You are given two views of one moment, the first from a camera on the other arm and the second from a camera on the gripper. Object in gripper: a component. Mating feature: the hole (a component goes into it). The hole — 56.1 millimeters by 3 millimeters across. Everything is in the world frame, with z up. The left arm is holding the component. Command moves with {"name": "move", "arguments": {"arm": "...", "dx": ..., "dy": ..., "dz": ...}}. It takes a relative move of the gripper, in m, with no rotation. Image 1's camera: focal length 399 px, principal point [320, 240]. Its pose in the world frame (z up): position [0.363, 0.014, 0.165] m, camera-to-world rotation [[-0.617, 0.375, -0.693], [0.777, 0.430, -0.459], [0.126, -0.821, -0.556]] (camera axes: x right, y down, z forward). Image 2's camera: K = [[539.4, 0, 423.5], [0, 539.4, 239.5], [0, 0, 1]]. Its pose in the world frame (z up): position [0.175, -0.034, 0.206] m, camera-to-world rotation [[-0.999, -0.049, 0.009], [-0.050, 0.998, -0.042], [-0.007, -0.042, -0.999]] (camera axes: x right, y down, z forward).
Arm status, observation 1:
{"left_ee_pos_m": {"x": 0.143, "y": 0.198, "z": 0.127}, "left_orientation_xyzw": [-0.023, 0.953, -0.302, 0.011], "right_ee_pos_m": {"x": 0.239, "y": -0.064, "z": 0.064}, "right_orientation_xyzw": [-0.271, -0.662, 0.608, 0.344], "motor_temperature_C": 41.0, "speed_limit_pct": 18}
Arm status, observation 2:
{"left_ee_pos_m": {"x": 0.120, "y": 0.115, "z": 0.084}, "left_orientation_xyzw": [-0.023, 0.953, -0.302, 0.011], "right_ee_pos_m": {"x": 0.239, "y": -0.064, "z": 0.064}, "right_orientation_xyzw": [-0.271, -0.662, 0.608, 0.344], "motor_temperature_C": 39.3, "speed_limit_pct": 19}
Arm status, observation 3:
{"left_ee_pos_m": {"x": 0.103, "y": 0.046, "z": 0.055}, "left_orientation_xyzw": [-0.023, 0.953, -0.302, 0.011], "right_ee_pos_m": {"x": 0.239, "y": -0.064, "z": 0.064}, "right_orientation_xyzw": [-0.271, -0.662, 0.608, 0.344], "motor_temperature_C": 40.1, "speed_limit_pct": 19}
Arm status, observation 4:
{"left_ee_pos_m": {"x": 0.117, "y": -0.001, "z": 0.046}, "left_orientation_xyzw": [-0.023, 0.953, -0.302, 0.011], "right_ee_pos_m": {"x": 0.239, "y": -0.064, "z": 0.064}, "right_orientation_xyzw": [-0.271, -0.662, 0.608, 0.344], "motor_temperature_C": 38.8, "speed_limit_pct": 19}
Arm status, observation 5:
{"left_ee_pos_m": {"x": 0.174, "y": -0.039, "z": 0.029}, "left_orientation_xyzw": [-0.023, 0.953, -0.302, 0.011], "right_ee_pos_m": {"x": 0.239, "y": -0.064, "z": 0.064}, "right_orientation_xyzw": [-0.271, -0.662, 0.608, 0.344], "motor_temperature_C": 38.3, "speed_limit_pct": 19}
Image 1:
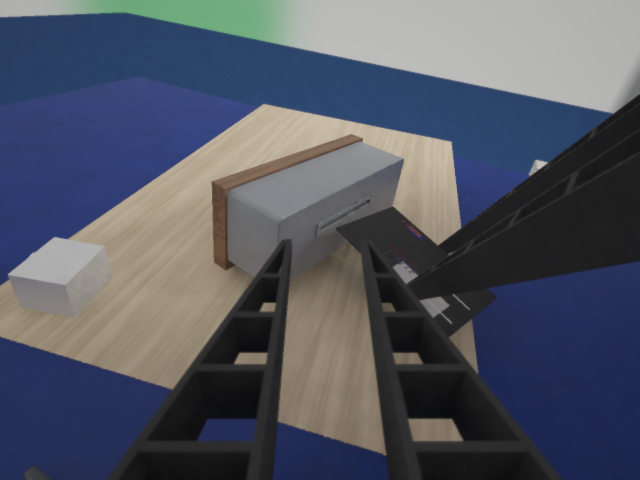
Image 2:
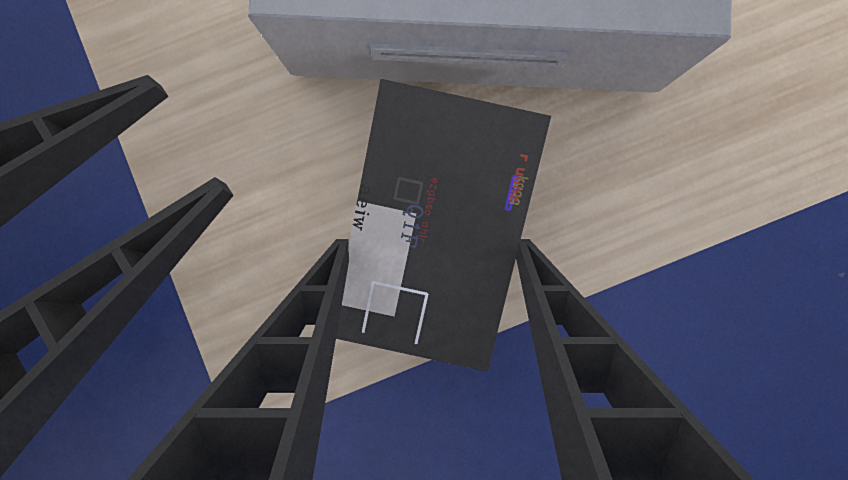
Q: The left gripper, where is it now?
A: {"x": 0.174, "y": -0.039, "z": 0.029}
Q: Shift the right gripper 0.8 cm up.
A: {"name": "move", "arguments": {"arm": "right", "dx": 0.000, "dy": 0.000, "dz": 0.008}}
